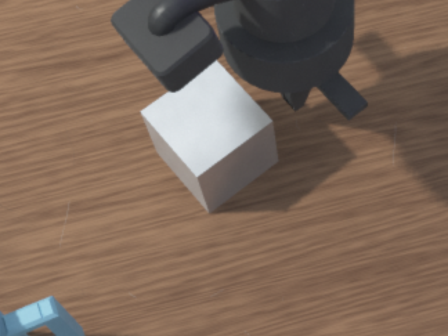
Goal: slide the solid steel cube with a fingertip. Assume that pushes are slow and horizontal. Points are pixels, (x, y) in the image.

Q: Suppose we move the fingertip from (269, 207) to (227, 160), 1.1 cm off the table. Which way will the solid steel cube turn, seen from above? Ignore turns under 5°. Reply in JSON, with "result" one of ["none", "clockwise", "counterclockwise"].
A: {"result": "none"}
